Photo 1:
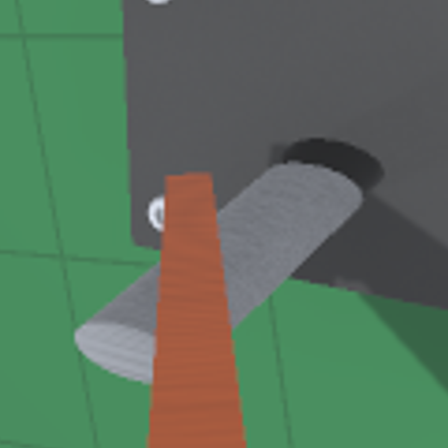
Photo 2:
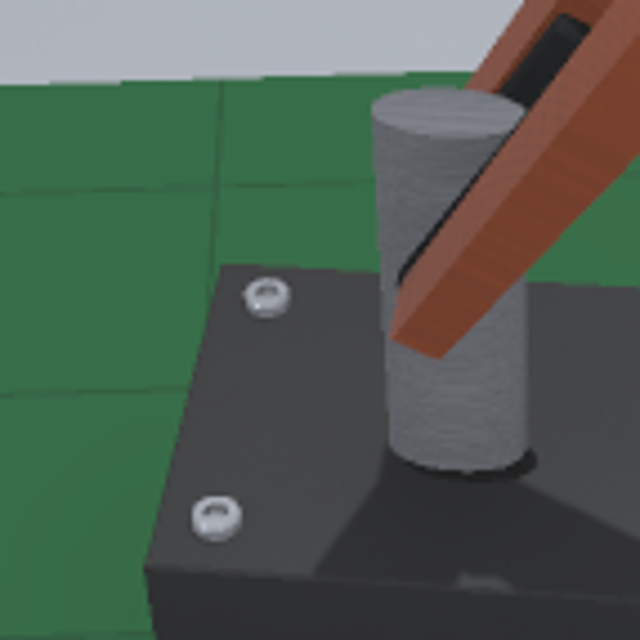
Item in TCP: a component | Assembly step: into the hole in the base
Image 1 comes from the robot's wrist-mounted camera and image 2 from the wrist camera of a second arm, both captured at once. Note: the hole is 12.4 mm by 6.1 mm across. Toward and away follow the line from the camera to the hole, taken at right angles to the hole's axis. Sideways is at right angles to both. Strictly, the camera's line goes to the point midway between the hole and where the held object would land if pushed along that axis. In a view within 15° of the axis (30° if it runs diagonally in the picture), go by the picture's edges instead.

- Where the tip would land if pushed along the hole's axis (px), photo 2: x=457, y=470

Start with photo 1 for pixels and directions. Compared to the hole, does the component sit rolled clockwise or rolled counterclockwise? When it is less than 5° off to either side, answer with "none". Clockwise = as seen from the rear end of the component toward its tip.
none

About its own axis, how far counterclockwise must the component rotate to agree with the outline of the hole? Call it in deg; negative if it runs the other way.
1
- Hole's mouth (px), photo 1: x=332, y=165
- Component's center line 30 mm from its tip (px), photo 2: x=450, y=195
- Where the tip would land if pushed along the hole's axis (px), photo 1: x=325, y=178
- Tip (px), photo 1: x=313, y=188
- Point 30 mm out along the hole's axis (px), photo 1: x=200, y=274
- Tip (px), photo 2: x=457, y=446

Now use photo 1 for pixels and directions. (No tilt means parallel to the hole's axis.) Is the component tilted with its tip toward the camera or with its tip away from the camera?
It's tilted 2° with its tip toward the camera.

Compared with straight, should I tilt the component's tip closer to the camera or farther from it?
Farther from the camera.

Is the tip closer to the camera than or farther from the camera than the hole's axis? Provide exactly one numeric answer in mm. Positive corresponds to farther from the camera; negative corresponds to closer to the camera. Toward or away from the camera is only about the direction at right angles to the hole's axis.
2

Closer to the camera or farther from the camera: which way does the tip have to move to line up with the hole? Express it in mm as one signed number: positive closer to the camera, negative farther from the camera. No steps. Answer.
2
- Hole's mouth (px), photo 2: x=469, y=457

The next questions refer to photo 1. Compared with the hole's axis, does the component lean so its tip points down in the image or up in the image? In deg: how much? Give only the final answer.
Up, 1°
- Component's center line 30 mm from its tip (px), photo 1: x=176, y=311
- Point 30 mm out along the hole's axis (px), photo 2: x=466, y=202
